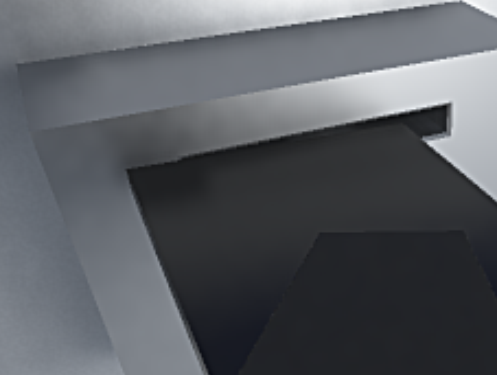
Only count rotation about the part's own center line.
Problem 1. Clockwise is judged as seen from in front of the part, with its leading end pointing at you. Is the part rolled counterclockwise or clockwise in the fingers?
Counterclockwise
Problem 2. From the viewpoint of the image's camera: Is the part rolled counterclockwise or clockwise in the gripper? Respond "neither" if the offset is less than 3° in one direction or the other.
neither
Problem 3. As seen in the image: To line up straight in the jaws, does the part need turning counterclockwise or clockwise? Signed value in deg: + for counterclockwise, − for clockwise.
2
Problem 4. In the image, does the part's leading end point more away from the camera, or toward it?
Away
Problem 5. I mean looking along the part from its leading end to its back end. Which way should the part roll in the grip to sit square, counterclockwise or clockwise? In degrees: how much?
2° clockwise
